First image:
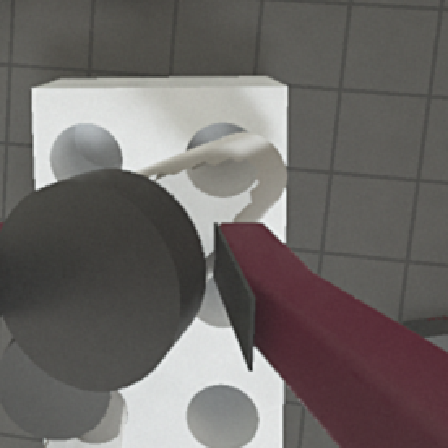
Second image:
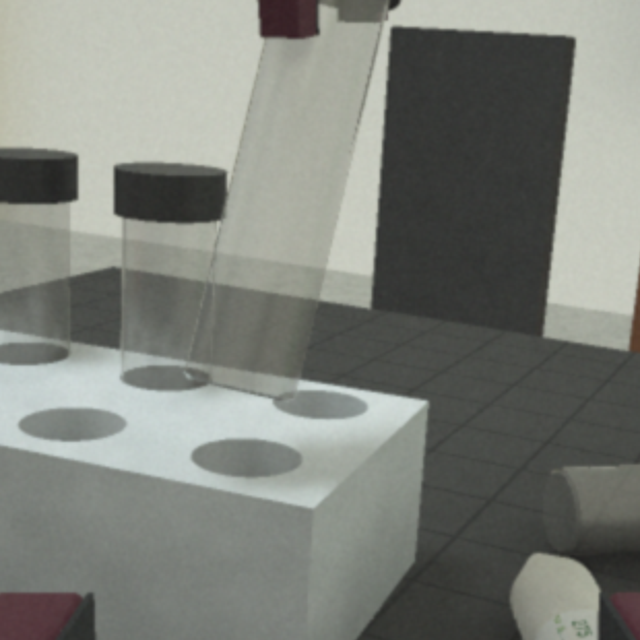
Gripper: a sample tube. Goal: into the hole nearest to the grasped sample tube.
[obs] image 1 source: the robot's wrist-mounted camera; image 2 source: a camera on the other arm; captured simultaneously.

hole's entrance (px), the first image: x=222, y=160
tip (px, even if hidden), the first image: x=245, y=173
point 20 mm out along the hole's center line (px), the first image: x=226, y=173
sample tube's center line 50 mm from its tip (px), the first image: x=198, y=205
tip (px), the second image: x=238, y=389
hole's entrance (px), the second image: x=246, y=457
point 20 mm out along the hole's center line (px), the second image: x=250, y=377
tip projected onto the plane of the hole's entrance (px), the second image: x=235, y=464
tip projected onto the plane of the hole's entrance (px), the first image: x=239, y=160

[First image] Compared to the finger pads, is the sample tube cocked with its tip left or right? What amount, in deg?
right, 25.1°

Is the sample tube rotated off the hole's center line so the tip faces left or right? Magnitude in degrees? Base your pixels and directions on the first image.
right, 18.5°

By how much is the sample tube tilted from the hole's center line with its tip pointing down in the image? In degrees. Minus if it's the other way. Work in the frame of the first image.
3.5

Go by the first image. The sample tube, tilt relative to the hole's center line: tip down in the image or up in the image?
down

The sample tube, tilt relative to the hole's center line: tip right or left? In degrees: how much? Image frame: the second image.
left, 11.1°
